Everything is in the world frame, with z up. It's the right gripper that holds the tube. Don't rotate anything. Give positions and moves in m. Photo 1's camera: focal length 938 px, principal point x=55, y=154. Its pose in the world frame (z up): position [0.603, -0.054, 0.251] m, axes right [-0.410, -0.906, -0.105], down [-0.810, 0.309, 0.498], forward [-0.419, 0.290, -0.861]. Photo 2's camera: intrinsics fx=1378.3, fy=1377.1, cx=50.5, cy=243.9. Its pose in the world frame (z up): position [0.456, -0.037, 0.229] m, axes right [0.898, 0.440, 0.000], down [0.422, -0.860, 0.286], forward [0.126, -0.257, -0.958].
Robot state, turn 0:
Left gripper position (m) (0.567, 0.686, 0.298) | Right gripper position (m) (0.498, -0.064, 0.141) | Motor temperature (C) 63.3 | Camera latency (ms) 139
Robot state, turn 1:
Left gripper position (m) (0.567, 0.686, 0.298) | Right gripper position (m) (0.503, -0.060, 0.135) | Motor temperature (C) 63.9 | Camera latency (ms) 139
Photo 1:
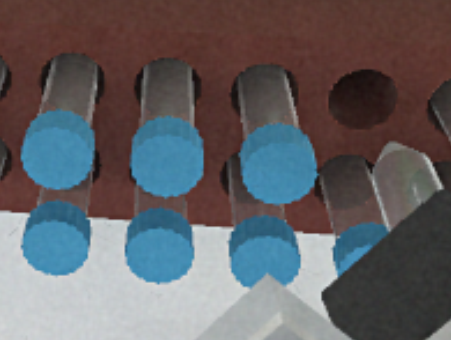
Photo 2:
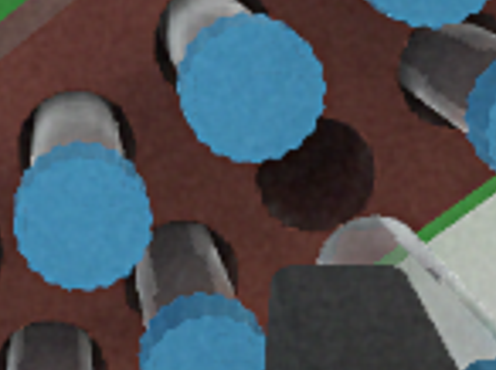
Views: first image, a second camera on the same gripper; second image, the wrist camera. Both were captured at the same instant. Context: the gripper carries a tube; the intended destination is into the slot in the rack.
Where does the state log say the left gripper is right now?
(0.567, 0.686, 0.298)
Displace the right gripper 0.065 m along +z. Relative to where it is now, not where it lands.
(0.000, 0.000, 0.065)
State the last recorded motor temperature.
63.9 C
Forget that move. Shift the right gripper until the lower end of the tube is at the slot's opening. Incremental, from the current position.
(0.000, 0.002, -0.022)
